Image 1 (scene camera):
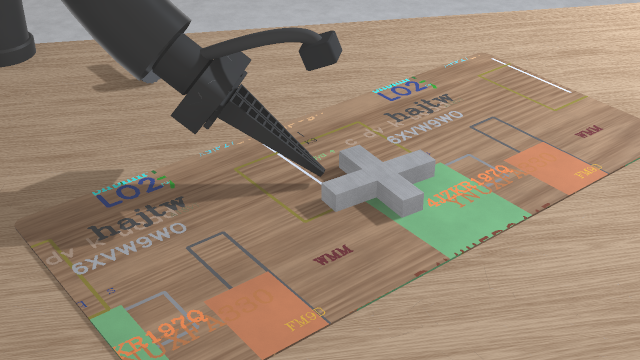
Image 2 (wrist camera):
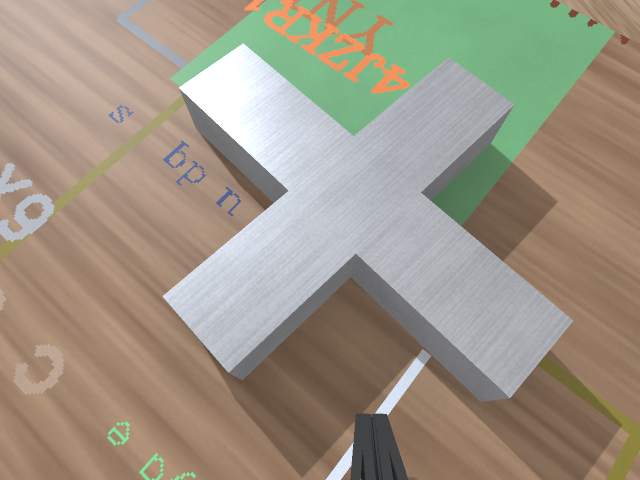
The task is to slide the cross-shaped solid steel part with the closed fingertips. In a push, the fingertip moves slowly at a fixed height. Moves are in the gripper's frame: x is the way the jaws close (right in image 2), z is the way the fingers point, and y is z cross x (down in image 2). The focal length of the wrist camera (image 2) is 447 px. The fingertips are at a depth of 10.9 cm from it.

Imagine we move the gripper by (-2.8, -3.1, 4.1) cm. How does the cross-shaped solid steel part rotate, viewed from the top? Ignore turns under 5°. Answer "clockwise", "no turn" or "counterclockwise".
clockwise

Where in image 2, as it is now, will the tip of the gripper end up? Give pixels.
(267, 227)

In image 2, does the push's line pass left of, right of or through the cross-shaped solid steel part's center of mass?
Left of it
